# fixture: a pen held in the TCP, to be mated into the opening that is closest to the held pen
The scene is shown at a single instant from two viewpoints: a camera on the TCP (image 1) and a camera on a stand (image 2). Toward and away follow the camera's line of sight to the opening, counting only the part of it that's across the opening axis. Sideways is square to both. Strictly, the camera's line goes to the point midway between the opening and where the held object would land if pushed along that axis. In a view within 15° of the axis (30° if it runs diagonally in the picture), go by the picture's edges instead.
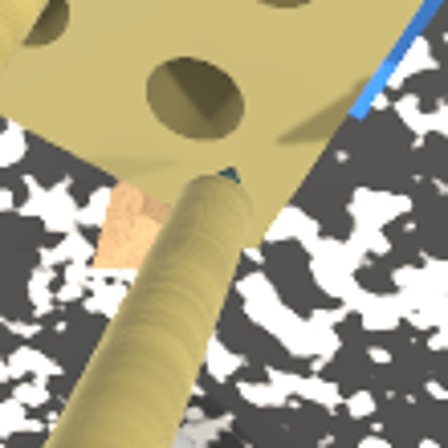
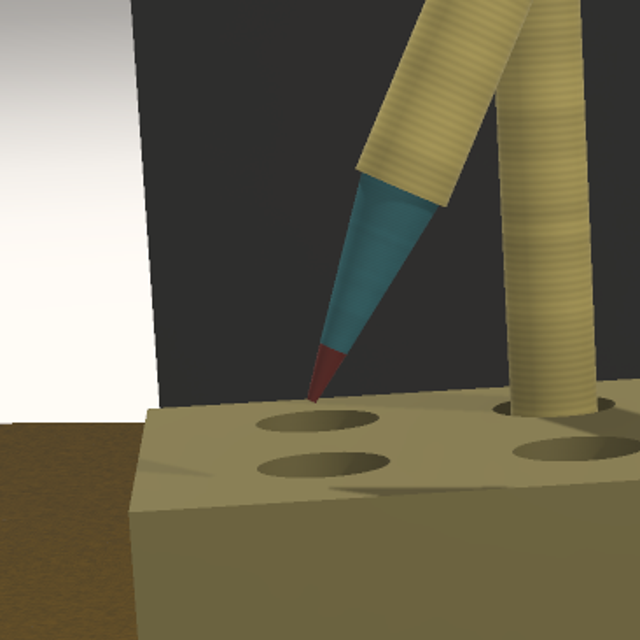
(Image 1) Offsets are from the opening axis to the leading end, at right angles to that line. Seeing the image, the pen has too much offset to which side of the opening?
The right

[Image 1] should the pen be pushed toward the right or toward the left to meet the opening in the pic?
toward the left

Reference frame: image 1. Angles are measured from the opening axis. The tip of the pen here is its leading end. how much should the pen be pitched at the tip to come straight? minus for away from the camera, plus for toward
+26°

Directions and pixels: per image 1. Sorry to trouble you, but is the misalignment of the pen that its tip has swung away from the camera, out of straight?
Yes

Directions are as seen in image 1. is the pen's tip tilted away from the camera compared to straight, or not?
yes

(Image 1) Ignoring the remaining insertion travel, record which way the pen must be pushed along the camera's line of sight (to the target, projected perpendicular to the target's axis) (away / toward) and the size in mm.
Toward, 1.4 mm
